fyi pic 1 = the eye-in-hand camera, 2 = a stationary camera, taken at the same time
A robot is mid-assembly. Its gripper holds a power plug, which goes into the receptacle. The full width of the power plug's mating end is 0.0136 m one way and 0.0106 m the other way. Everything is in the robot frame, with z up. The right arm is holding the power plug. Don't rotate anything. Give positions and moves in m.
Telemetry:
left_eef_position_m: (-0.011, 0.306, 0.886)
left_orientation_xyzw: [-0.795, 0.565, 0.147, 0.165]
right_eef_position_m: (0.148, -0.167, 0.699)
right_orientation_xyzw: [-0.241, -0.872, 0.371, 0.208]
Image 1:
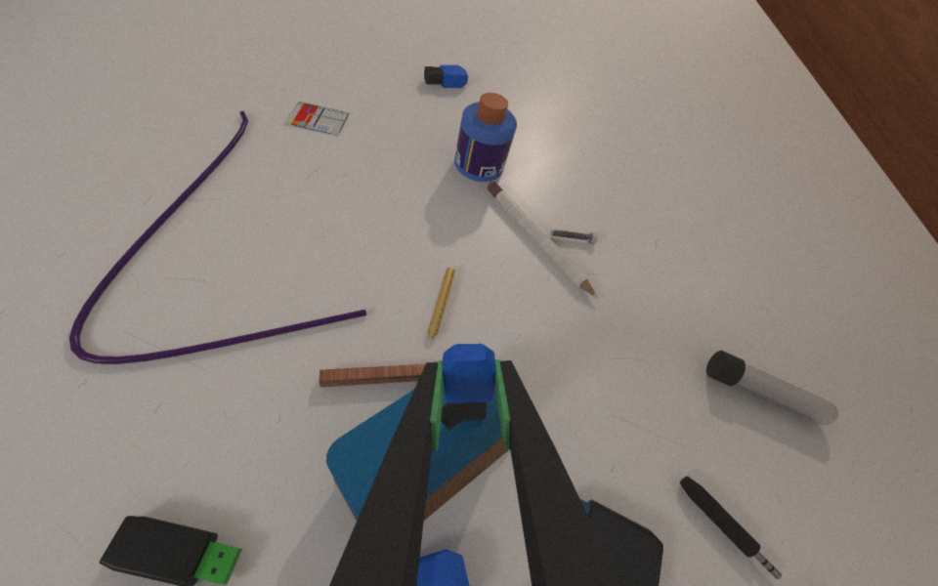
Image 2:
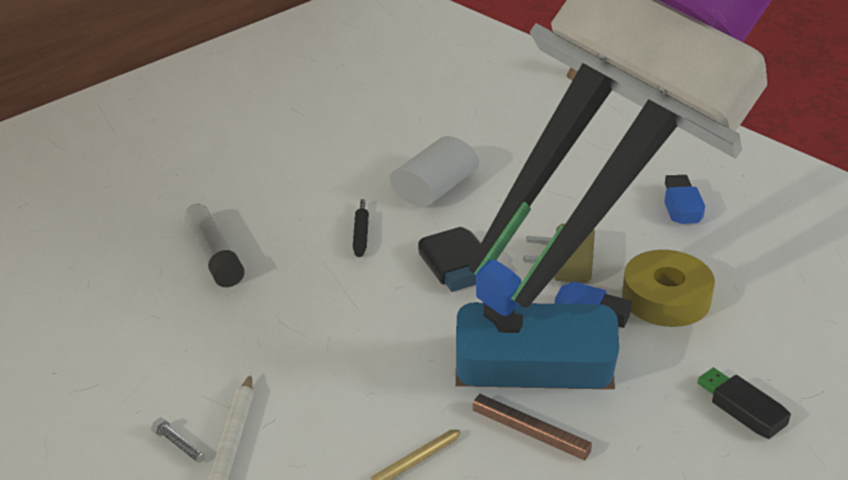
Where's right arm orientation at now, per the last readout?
[-0.241, -0.872, 0.371, 0.208]
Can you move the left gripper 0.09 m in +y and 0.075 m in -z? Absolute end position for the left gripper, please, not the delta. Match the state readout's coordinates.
(-0.011, 0.396, 0.811)
